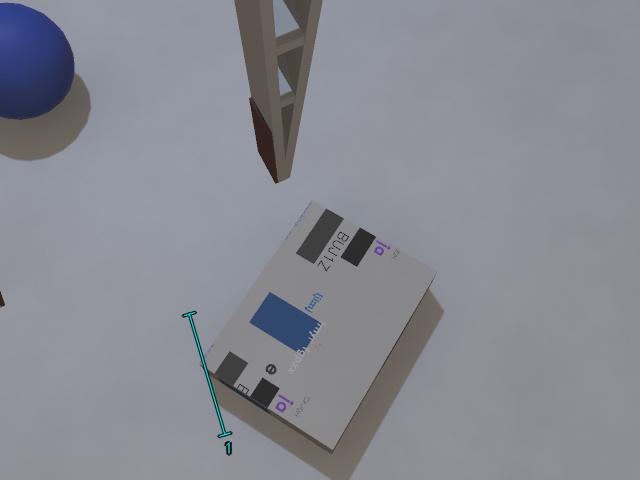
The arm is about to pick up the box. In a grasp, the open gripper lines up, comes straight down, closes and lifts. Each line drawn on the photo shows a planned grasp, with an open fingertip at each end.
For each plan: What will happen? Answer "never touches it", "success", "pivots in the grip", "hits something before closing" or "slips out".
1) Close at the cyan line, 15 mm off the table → slips out
